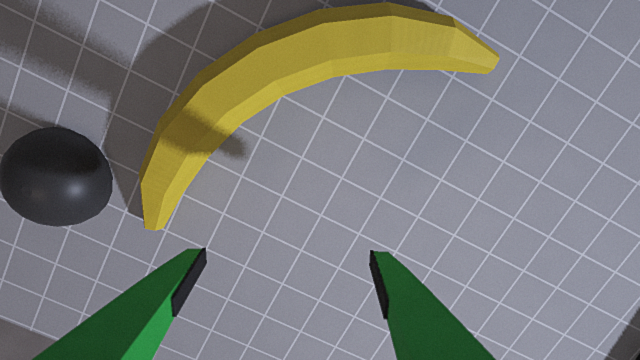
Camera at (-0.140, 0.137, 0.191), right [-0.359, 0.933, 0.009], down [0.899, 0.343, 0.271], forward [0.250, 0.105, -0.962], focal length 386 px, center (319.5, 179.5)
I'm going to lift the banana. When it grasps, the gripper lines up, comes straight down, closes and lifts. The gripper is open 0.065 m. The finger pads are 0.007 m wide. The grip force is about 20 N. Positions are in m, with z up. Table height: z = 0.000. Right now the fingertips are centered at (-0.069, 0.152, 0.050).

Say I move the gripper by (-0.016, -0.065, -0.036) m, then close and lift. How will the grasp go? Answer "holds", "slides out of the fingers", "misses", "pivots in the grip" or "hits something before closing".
slides out of the fingers
